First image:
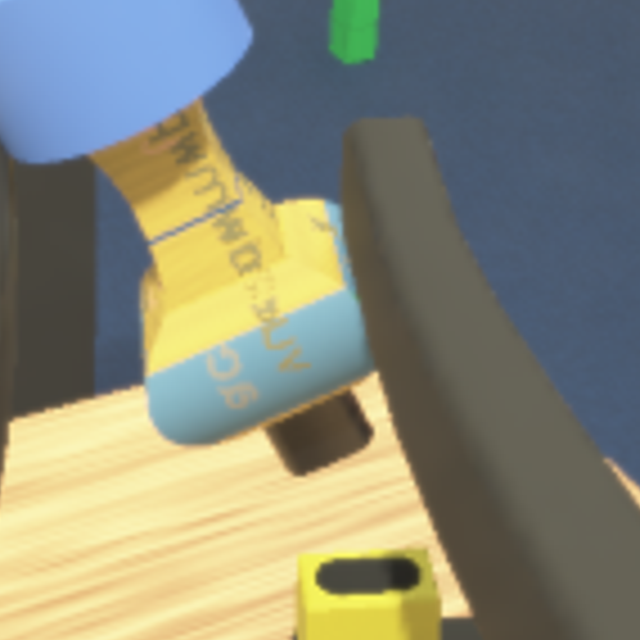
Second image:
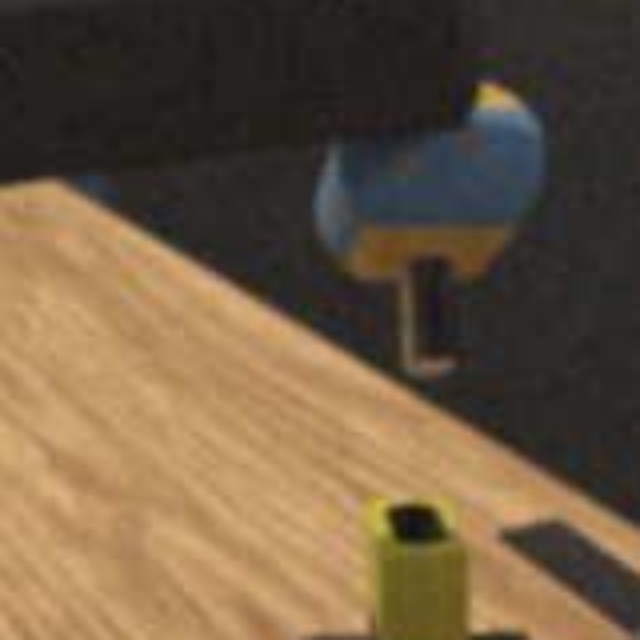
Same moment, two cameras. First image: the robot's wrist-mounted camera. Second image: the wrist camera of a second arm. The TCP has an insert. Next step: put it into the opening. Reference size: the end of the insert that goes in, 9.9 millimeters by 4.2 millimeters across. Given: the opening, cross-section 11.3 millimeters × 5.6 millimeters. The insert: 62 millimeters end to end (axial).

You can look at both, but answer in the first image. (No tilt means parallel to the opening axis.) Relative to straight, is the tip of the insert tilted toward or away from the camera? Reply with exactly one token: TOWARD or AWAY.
AWAY

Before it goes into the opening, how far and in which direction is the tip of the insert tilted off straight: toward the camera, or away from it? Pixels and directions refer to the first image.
2° away from the camera
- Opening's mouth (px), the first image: (368, 575)

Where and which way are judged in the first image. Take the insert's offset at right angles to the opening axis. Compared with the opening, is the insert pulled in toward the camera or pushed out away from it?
Pushed out
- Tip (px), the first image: (330, 451)

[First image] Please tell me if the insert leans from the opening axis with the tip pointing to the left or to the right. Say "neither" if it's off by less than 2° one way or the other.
Right

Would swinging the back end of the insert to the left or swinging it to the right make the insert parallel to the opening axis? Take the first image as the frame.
Right
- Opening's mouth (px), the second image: (416, 523)
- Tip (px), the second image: (430, 366)
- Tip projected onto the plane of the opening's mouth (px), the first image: (327, 563)
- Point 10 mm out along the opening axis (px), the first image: (371, 498)
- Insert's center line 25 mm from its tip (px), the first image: (225, 262)
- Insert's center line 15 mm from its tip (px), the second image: (425, 212)

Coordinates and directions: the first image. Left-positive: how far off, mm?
4 mm

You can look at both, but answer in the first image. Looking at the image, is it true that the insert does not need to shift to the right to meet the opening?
No
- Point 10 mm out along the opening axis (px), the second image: (415, 426)
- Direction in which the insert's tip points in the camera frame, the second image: [0.04, 1.00, -0.03]
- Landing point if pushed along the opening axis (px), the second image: (431, 507)

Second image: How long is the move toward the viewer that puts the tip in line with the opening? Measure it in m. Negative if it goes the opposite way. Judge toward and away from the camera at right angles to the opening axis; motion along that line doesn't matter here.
+0.004

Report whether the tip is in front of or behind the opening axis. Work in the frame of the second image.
Behind
